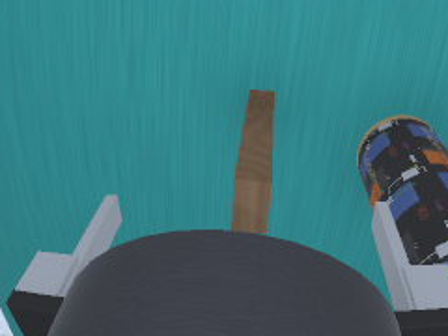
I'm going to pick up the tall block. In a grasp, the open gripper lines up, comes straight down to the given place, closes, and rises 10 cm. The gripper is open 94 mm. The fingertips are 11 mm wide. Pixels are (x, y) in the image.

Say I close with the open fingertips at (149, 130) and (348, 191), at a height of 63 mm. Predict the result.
It's held firmly, and lifts cleanly.
